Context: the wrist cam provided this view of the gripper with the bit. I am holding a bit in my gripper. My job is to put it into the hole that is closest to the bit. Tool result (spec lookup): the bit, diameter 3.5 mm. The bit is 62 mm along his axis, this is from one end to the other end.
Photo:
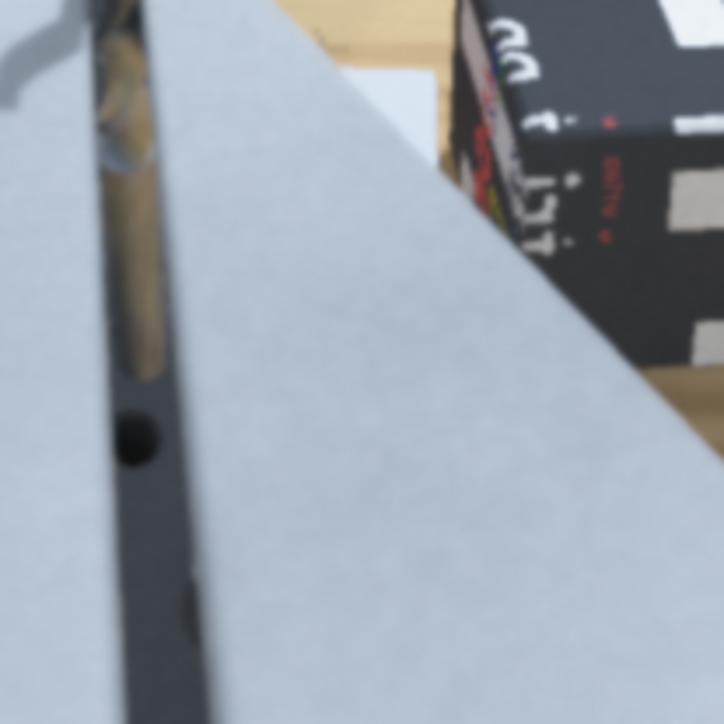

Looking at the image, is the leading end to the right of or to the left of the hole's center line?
right

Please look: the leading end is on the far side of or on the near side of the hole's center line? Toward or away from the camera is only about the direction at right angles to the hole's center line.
near side

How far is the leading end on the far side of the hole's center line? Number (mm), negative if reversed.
-3.5

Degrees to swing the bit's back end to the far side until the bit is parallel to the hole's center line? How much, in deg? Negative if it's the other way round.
0
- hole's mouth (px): (131, 440)
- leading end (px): (141, 357)
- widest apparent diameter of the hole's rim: 52 px
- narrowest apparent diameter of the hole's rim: 50 px
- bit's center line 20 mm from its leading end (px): (130, 209)
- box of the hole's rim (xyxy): [105, 415, 157, 465]
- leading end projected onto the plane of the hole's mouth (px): (150, 487)
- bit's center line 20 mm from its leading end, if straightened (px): (130, 209)
